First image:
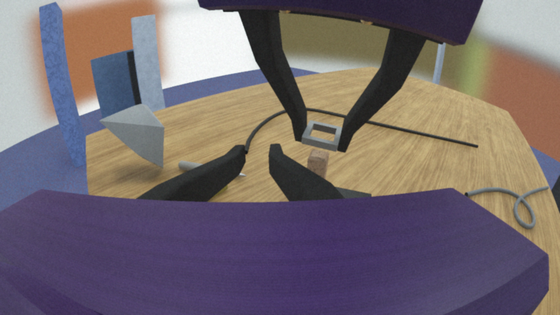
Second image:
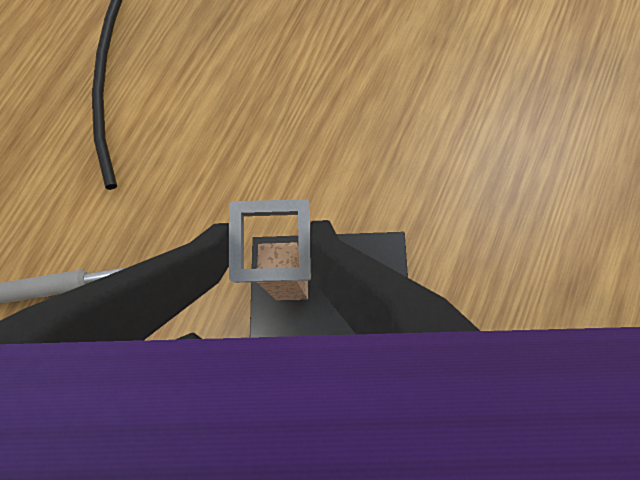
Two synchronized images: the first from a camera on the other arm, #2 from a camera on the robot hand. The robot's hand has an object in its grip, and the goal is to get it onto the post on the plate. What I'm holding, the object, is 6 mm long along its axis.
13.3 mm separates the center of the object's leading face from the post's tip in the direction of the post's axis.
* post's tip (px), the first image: (319, 153)
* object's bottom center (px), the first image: (321, 138)
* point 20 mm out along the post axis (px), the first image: (321, 132)
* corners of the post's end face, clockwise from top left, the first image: (313, 149), (327, 151), (324, 158), (310, 155)
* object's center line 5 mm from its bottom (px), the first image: (322, 133)
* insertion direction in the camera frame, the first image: [-0.02, 0.86, 0.51]
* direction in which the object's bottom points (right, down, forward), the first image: [-0.04, 0.79, 0.62]
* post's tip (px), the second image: (276, 261)
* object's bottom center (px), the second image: (271, 242)
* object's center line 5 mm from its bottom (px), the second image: (270, 240)
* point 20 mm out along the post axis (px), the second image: (267, 248)
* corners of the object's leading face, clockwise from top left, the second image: (232, 205), (309, 203), (311, 280), (232, 283)
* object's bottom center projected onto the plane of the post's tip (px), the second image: (277, 251)
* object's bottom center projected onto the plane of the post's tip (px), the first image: (320, 151)
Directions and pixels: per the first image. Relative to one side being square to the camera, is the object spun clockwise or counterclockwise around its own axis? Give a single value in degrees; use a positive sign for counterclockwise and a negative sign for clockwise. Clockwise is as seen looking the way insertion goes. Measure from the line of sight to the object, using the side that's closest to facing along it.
-5
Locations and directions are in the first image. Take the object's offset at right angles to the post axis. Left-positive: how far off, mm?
-0.8 mm
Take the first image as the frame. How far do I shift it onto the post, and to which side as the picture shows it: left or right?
0.8 mm to the left
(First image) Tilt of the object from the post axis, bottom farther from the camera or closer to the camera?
farther
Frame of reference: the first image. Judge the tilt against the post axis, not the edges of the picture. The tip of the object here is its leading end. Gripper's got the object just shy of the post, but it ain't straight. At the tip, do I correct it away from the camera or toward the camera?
Toward
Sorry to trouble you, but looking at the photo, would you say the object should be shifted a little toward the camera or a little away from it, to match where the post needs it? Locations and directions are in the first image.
toward
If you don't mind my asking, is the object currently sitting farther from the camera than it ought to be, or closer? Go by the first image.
farther
